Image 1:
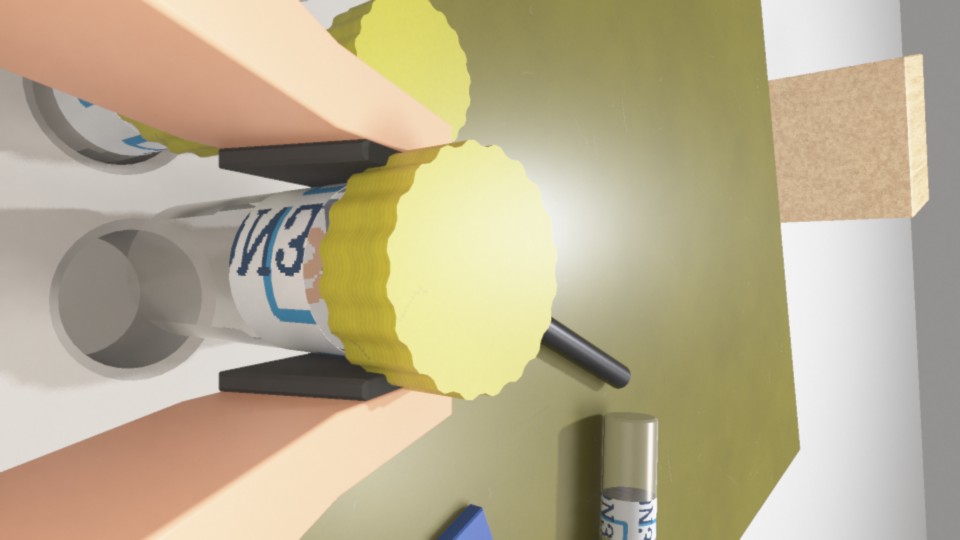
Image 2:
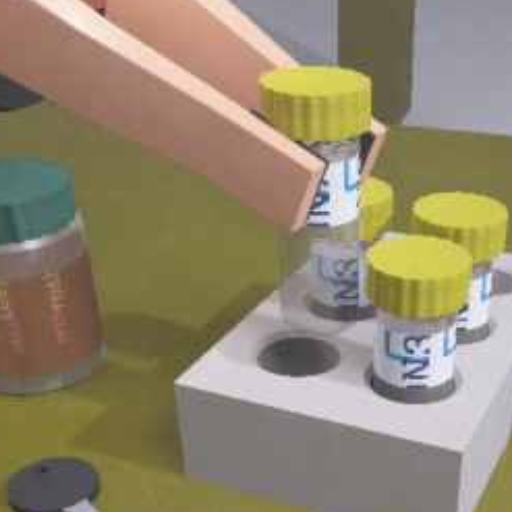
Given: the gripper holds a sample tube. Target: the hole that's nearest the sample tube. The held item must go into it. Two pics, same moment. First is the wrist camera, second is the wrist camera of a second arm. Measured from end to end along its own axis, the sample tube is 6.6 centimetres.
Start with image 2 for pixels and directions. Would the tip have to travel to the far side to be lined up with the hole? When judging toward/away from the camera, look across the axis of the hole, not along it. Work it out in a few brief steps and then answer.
Image 2: tip at (320, 318), hole at (299, 351)
Image 1: tip at (191, 270), hole at (140, 299)
Let g be the gap along the axis, d the offset away from image 2's camera, and s the offset to the right in image 2
s ≈ 6.5 mm
In image 2 it looks 9.6 mm out along the axis: 0.87 g + 0.5 d - 0.01 s = 9.6
In image 1 it looks -5.6 mm across the axis (down is positive): -0.8 d - 0.6 s = -5.6
Solving: g = 9.9 mm, d = 2.1 mm
Answer: No

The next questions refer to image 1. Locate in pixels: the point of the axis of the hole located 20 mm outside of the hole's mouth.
(194, 302)

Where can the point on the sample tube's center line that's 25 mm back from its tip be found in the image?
(273, 270)

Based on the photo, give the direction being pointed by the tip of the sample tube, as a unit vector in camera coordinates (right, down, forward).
[-0.75, 0.00, 0.66]

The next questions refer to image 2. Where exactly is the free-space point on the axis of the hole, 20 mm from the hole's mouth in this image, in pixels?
(296, 290)

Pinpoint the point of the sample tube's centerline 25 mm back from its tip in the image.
(318, 237)

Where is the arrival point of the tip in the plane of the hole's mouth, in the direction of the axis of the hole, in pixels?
(320, 348)

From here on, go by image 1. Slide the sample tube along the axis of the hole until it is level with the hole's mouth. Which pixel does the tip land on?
(165, 270)

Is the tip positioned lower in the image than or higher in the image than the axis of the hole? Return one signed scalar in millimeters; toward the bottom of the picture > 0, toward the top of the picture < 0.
-5.3
